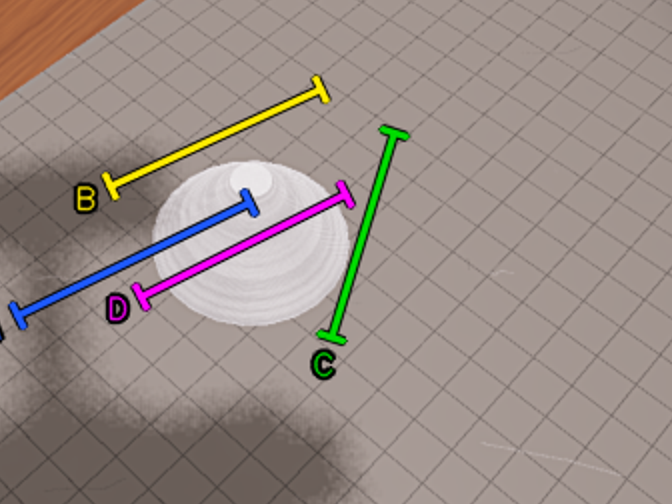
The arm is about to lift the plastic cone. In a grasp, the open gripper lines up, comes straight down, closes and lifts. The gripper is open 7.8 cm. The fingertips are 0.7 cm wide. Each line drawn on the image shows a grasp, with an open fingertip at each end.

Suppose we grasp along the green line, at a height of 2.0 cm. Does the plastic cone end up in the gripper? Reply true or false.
false
